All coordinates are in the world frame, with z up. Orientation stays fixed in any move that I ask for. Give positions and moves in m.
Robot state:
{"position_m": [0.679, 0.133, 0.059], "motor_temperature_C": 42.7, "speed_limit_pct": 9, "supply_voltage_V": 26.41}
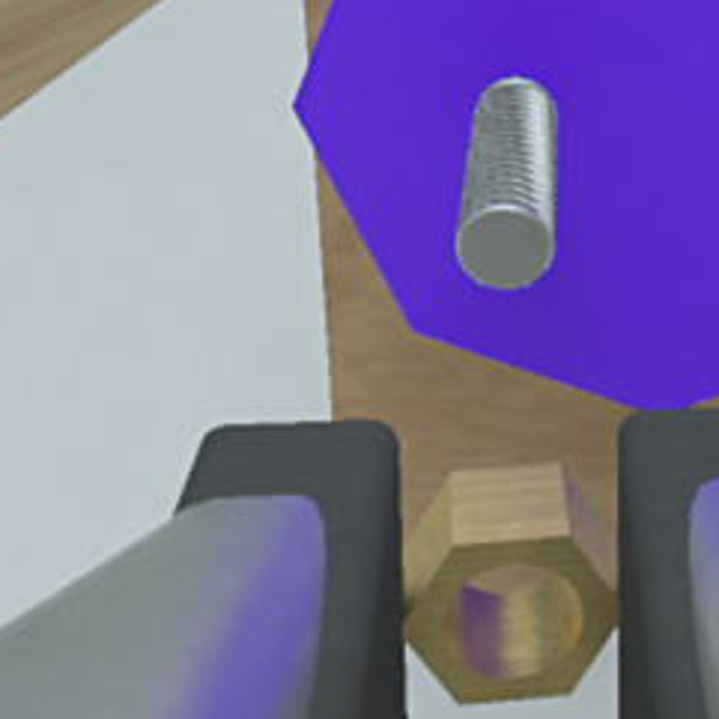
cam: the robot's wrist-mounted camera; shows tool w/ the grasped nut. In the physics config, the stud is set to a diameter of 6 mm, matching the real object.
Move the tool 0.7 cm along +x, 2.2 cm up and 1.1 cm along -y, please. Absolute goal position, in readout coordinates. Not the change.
[0.686, 0.122, 0.081]
